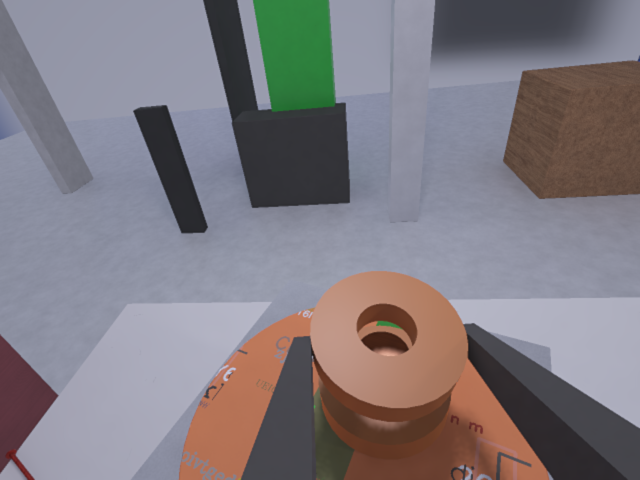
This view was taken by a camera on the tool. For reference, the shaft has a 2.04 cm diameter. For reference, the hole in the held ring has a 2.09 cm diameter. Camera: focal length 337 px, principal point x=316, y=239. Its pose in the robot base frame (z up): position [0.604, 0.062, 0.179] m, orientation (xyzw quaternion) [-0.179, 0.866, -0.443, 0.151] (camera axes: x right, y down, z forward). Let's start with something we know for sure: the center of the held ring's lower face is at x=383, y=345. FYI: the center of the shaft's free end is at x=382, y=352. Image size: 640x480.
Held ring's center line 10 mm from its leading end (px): x=386, y=330
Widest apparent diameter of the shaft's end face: 54 px
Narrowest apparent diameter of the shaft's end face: 44 px
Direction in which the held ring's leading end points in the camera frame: [0.05, 0.73, 0.68]
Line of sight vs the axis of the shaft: 37°
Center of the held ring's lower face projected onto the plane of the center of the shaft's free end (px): x=383, y=356
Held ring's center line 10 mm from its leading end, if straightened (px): x=383, y=326
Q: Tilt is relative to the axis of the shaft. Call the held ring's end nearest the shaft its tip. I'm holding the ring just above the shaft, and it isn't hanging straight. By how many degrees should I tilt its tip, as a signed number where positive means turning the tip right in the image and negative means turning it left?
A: 5°
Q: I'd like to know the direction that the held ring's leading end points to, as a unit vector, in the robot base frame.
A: [0.11, -0.11, -0.99]
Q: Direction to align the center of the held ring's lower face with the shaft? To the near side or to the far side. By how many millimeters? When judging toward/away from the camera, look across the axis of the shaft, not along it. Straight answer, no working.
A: Far side, 1.8 mm
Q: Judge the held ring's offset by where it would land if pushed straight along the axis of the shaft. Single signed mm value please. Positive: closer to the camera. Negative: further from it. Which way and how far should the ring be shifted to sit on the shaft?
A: -1.8
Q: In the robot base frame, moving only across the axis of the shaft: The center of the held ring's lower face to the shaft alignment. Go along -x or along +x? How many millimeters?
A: +x, 0.8 mm
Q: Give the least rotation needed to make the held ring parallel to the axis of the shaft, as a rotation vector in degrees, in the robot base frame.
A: [6, 7, 0]
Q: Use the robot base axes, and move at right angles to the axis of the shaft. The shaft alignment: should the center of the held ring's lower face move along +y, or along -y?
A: -y
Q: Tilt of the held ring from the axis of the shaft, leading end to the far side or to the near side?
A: Far side
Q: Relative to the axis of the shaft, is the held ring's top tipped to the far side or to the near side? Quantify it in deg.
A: Near side, 8°
